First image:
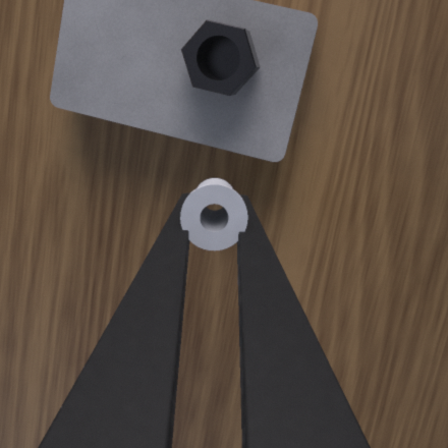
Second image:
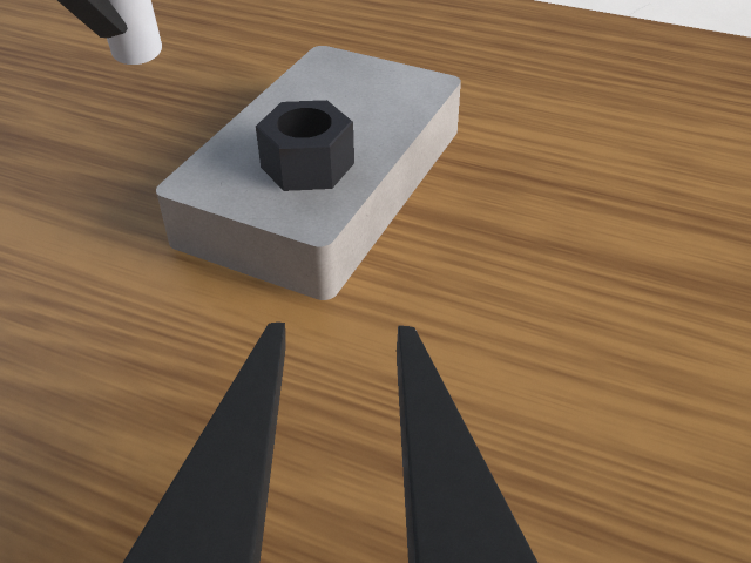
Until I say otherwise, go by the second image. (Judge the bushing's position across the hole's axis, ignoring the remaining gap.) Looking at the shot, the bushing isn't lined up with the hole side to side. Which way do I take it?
Right
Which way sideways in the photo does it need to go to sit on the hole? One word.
right
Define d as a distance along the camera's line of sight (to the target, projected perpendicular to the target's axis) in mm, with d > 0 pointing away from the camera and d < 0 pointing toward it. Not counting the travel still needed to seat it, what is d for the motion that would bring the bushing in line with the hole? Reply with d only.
-17
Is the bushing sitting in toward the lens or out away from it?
out
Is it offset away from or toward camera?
Away
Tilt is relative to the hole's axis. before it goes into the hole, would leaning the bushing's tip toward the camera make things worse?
no
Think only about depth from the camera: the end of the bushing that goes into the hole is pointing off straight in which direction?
Away from the camera
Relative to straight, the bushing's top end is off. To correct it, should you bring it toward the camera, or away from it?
away
